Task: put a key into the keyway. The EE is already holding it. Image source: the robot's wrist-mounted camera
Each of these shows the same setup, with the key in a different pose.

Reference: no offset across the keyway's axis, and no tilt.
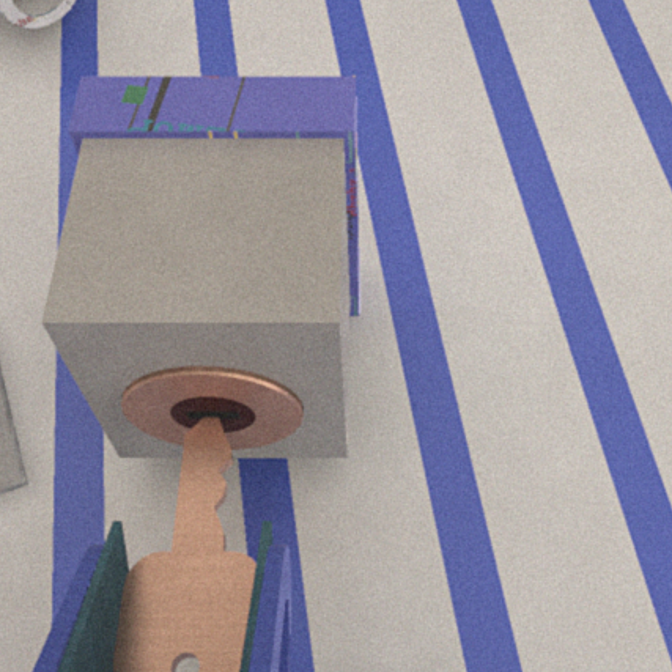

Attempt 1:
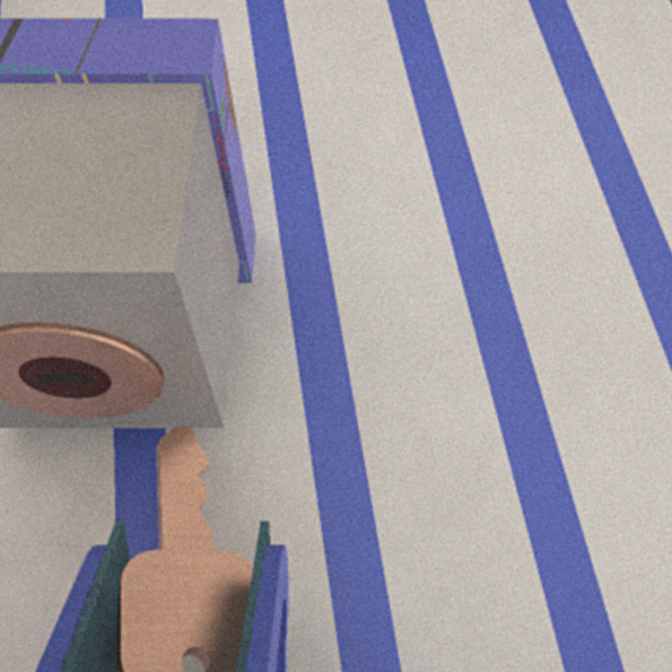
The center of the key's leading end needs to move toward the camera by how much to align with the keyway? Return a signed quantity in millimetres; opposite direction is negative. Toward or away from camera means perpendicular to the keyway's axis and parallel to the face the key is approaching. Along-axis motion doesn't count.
+9
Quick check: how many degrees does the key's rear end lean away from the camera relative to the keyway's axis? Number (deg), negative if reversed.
-8.5
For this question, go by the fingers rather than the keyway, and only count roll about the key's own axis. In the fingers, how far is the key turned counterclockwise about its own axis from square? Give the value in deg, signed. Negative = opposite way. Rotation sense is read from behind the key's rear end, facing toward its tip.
-22.4
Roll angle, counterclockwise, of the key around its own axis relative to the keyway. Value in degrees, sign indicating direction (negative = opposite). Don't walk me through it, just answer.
-22.9
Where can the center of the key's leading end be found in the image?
(181, 429)
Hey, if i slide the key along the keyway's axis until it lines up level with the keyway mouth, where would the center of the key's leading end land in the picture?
(183, 417)
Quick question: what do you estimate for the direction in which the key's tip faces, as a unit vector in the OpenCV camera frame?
[-0.17, -0.76, 0.62]

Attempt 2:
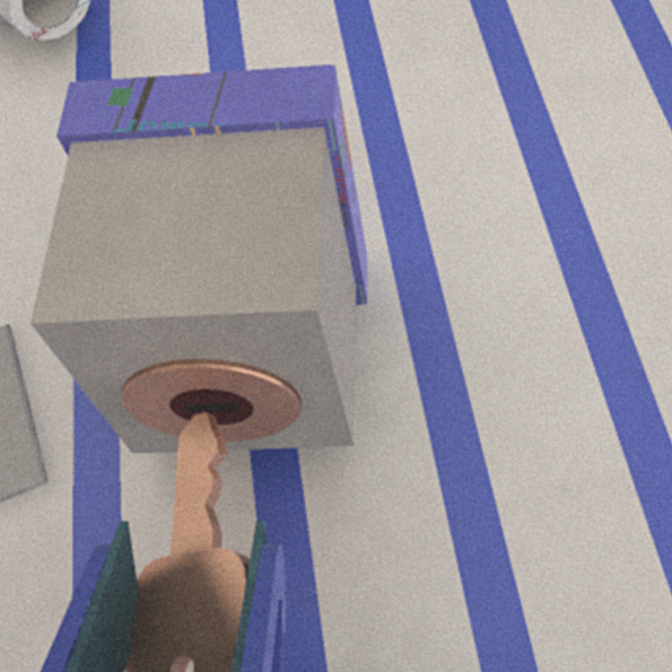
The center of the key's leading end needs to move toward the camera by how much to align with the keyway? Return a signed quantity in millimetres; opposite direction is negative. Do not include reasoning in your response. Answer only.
-3
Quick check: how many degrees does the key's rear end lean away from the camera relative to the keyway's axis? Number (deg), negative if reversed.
+3.9
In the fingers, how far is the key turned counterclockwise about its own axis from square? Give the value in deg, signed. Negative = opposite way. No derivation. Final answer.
+27.5
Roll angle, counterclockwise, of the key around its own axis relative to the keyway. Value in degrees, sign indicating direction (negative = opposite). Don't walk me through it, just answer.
+22.4
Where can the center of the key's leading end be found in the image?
(204, 416)
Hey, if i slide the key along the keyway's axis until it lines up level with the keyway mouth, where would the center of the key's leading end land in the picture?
(206, 398)
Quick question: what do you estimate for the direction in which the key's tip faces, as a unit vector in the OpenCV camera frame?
[-0.03, -0.88, 0.48]

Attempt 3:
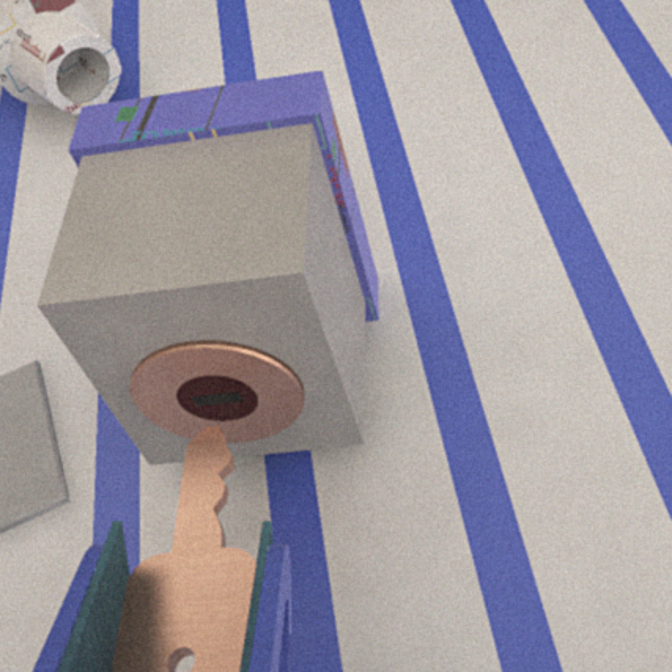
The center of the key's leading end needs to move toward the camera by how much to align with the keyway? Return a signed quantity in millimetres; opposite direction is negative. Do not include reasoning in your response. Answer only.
0
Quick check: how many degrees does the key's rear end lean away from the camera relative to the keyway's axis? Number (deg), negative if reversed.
-0.1
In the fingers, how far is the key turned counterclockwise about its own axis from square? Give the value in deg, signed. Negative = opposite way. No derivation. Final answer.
+10.3
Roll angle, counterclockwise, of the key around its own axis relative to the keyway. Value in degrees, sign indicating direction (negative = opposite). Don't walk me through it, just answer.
0.0
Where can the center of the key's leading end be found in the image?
(214, 430)
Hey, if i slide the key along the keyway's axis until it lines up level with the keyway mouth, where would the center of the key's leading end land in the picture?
(218, 398)
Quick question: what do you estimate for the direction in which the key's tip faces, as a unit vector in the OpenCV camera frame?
[0.00, -0.75, 0.66]

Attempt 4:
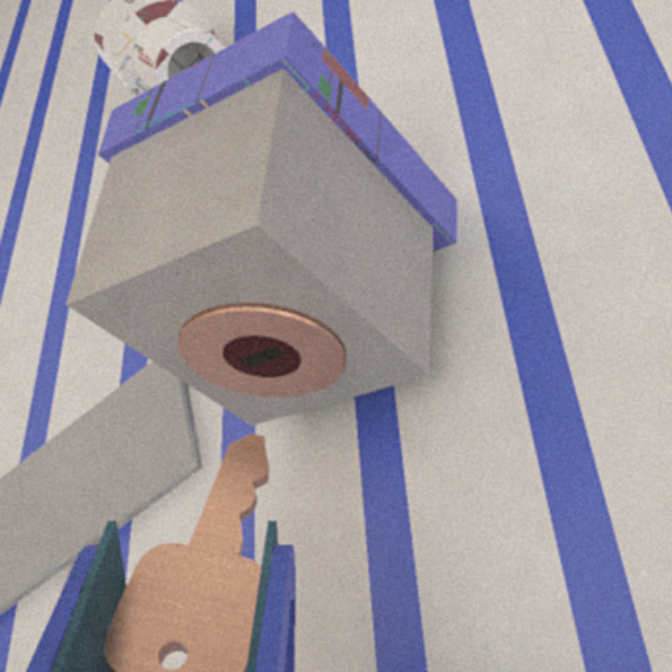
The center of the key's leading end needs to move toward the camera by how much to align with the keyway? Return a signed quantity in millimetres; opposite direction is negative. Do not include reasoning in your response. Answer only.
+1
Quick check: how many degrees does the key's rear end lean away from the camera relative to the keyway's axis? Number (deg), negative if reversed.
-7.2
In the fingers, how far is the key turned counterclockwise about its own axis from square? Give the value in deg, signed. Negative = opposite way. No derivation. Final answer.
-1.3
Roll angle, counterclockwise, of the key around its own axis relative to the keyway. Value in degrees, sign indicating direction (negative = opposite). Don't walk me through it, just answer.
-34.1
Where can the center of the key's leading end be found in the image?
(258, 439)
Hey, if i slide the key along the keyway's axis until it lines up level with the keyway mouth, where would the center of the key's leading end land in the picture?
(269, 361)
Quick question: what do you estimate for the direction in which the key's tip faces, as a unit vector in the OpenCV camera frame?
[0.22, -0.69, 0.69]

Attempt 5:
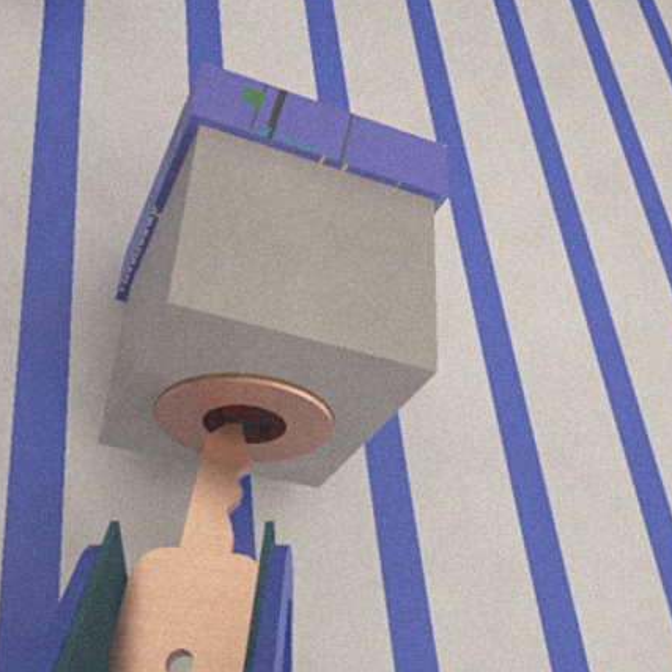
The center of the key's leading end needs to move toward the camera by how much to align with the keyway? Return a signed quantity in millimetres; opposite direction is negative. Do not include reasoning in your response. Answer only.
+1
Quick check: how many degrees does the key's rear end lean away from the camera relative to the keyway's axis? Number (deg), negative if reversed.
-1.4
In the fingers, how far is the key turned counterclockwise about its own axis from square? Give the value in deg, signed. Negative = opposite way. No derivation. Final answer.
-0.2
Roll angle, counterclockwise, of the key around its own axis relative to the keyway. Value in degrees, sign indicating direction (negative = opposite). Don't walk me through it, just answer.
+24.5
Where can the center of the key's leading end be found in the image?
(235, 427)
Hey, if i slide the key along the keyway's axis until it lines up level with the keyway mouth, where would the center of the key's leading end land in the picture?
(235, 425)
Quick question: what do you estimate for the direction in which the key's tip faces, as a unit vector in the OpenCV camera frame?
[0.11, -0.78, 0.61]
